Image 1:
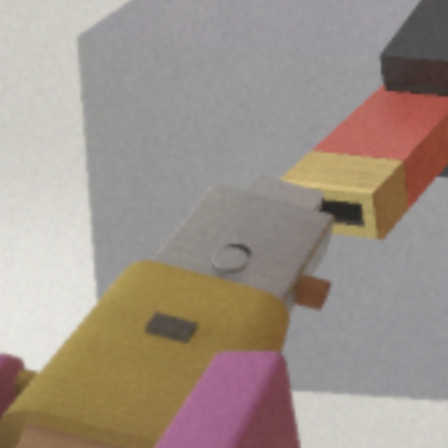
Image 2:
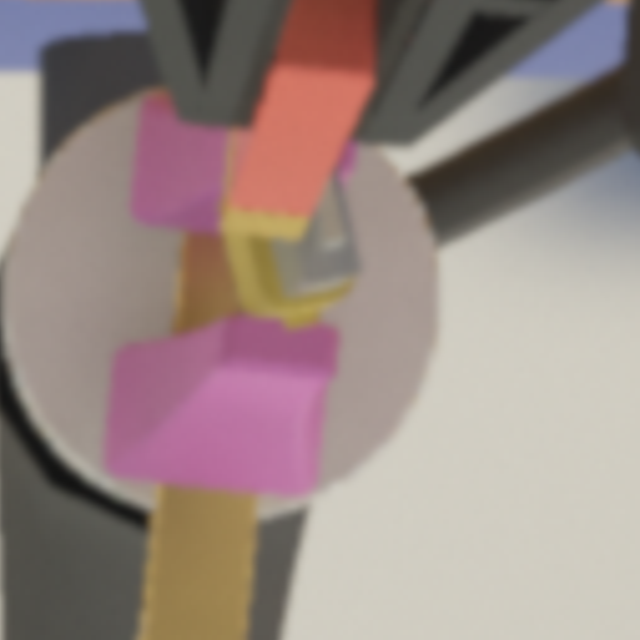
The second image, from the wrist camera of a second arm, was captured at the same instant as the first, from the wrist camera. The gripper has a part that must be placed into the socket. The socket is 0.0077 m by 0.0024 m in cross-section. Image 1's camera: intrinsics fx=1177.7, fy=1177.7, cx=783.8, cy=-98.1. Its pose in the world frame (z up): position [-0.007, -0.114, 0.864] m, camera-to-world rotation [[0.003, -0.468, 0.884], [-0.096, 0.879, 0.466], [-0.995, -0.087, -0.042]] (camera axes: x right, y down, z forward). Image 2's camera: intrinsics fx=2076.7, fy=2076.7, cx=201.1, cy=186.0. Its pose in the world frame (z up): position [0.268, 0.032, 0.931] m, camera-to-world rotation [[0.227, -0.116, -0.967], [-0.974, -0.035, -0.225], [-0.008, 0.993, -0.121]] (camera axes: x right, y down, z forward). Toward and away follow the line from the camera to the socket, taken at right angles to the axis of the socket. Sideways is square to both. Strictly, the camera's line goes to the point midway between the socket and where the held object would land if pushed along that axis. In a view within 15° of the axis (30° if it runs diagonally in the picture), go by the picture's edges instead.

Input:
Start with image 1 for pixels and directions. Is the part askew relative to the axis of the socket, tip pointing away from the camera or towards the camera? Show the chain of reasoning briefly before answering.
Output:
If it were straight, the part would be seen about 46° from end-on
It's seen about 39° from end-on
Its tail end leans 46 - 39 = 7° towards the camera, so its tip points away from the camera
Answer: Away
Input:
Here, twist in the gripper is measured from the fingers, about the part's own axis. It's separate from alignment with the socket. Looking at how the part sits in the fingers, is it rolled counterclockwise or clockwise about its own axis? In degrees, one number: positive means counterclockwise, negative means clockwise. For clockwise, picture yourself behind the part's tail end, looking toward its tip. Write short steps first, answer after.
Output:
Across its tip, its midline runs from [258, 180] to [323, 198]
Square in the fingers, that would run from [258, 189] to [323, 189]
So it's rolled about 19° clockwise
Answer: -19
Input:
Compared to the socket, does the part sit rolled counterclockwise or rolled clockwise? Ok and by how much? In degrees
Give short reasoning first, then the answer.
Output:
Across its tip, its midline runs from [258, 180] to [323, 198]
Matched to the socket, that would run from [258, 189] to [323, 189]
So it's rolled about 19° clockwise
Answer: 19° clockwise
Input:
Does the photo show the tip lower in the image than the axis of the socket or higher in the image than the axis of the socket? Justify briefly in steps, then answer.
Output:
Tip at [290, 189], socket at [329, 211]
Gap along the axis ≈ 5.5 mm
Pushed straight in, it lands at [318, 163]
Its miss has a component of 41.9 px up in the image
Scale that way ≈ 8.76 px/mm
Offset = 41.9 / 8.76 = 4.8 mm
Answer: Higher
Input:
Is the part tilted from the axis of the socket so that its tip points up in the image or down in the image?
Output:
Up
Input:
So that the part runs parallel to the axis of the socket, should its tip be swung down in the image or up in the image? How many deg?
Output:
8° down
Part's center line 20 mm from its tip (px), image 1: [207, 310]
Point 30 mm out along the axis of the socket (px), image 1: [152, 394]
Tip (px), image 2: [326, 203]
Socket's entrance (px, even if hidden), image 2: [265, 170]
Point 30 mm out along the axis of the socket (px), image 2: [229, 266]
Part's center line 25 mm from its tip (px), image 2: [291, 233]
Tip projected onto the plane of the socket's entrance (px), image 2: [336, 184]
